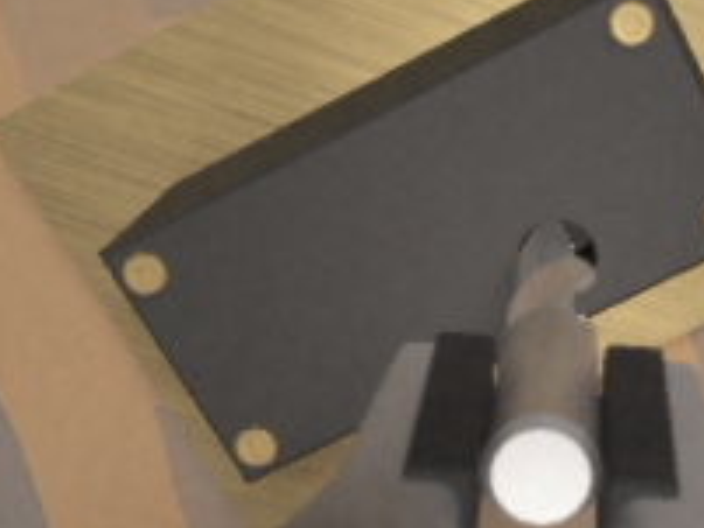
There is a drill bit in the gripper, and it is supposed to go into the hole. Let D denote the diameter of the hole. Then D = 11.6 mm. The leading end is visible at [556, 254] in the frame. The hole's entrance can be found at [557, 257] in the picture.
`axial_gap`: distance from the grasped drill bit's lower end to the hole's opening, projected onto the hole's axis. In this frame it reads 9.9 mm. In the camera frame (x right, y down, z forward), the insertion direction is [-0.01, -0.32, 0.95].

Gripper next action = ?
Swing the drill bit's rear end 3.3° to the far side, pivoting on its leading end. Shift the drill bit 3 mm to the far side. Then slide it straight in.

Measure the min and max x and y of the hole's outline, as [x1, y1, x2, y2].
[517, 219, 596, 294]

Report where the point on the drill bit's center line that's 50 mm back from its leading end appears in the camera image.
[548, 363]

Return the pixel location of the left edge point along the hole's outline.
[517, 254]

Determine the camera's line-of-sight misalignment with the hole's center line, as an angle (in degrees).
16.9°

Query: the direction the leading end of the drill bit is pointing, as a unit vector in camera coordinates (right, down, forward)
[-0.01, -0.27, 0.96]

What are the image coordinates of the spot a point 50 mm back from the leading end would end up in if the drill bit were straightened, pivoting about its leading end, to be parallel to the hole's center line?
[547, 388]
